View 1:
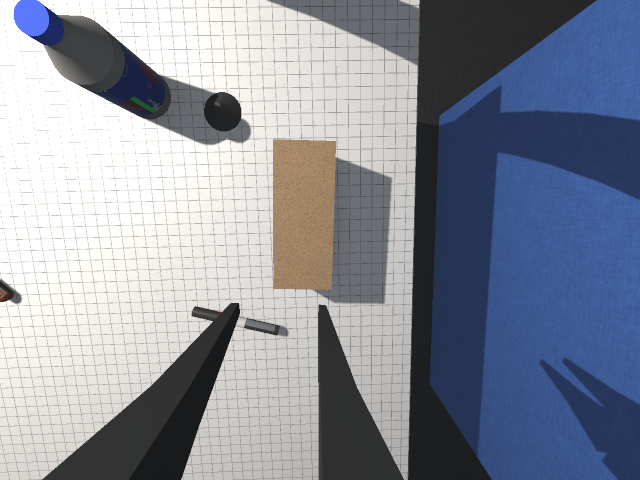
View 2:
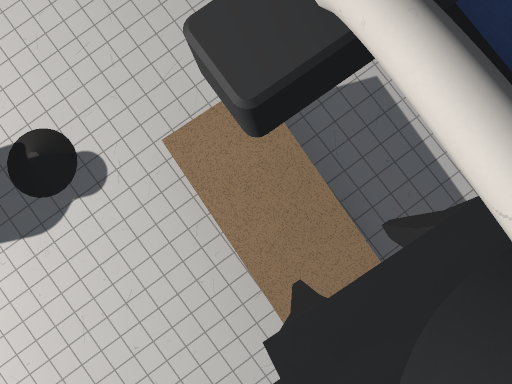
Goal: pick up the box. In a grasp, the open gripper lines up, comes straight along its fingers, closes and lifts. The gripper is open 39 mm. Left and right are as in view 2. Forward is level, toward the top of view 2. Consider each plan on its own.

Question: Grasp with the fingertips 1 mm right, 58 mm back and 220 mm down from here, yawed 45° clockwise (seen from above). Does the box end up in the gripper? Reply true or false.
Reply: false

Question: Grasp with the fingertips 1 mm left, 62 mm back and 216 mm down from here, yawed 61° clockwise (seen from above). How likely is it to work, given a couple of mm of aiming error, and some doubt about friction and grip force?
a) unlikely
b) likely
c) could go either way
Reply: a
